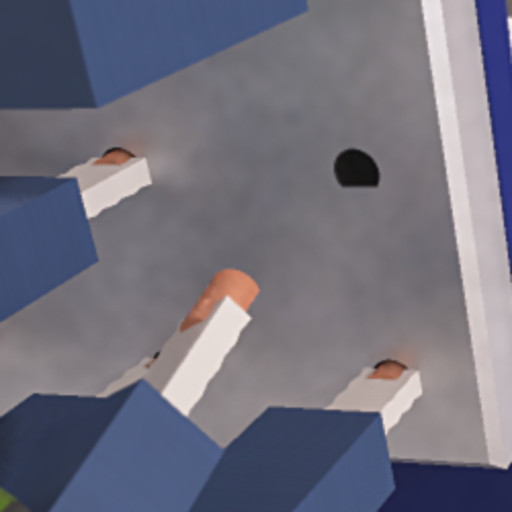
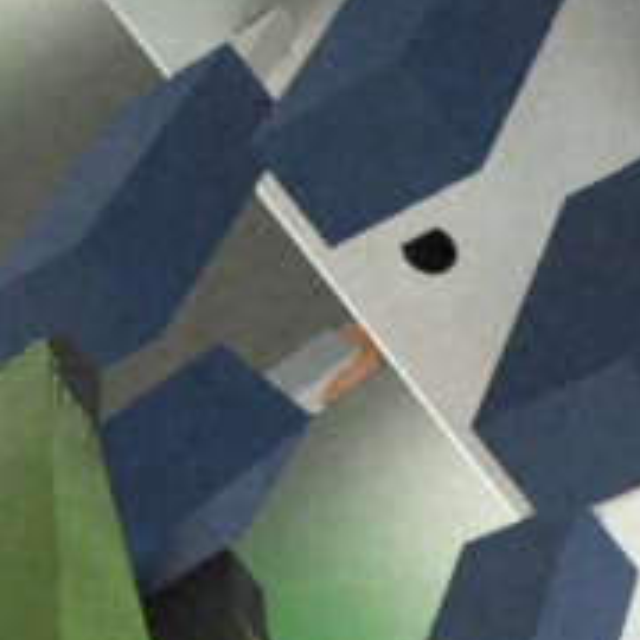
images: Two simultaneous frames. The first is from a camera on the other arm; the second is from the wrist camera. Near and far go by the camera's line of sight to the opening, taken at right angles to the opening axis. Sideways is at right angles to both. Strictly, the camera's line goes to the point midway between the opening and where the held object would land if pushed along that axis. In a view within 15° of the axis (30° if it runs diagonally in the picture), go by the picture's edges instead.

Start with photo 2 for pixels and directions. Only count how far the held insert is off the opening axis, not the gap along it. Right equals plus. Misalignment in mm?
-2.5 mm
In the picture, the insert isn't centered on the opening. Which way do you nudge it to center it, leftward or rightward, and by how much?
Rightward, 2.5 mm
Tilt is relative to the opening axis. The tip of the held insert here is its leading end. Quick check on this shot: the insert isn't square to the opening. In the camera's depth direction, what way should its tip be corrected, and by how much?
Toward the camera, 7°
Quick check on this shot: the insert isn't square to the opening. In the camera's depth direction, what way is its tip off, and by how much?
Away from the camera, 7°
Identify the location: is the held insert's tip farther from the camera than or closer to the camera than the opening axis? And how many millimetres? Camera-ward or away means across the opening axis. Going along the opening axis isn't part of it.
Closer, 4.6 mm
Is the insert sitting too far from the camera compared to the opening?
No
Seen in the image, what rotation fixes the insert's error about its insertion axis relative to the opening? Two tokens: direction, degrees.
clockwise 28
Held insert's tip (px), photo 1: [237, 287]
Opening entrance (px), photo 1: [356, 172]
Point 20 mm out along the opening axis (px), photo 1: [281, 227]
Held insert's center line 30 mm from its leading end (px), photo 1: [108, 479]
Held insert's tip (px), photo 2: [352, 347]
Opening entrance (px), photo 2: [429, 249]
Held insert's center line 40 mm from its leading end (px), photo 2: [138, 511]
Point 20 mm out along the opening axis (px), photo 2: [379, 351]
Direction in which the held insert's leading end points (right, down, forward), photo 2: [0.51, -0.29, 0.81]
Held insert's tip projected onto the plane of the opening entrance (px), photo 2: [423, 208]
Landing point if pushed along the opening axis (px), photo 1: [344, 205]
